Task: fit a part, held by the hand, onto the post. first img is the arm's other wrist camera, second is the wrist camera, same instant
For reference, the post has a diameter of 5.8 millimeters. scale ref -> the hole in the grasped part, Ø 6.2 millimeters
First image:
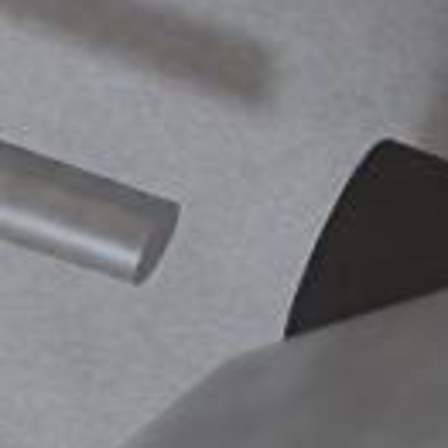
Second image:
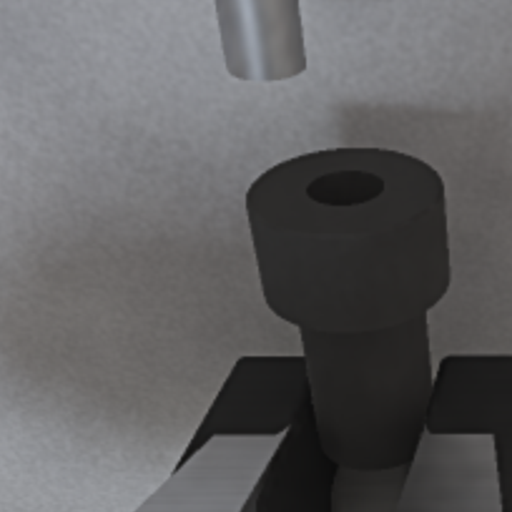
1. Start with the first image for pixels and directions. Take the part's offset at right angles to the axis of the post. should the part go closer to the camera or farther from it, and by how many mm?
farther from the camera, 3.3 mm
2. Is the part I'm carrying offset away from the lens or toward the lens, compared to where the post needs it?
It's offset toward the lens.
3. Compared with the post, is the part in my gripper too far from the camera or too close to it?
It's too close to the camera.
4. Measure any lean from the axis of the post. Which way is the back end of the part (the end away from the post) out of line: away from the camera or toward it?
Toward it
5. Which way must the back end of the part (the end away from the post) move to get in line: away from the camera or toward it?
Away from the camera
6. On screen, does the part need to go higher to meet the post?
No
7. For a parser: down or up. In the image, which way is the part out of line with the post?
up
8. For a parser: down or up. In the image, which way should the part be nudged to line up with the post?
down
